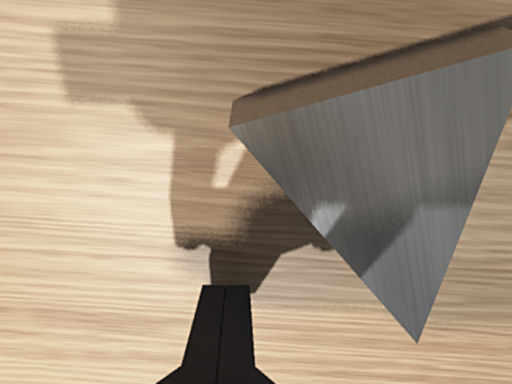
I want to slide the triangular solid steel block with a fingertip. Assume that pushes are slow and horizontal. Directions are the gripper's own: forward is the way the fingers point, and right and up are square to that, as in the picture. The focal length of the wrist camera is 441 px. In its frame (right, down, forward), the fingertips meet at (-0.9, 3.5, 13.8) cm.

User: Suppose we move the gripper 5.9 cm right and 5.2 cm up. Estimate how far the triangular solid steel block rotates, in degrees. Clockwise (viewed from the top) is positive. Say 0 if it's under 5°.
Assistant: -52

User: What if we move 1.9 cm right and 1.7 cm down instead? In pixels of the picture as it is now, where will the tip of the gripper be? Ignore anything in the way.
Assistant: (284, 340)

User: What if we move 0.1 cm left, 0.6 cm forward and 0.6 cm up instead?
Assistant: (224, 273)

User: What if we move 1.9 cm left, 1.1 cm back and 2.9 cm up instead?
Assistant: (146, 251)
